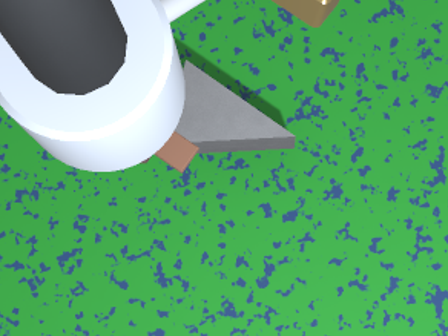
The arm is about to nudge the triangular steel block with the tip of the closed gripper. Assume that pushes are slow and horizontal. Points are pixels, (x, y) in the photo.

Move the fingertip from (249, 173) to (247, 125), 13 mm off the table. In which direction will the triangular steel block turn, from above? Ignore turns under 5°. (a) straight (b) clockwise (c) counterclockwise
c
